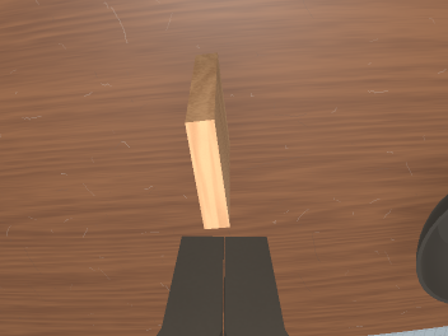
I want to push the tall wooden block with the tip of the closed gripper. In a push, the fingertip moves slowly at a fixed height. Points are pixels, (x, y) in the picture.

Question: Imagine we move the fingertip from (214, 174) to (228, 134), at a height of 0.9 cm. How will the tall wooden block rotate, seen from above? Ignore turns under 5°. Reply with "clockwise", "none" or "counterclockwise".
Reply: counterclockwise

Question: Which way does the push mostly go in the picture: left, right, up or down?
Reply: up
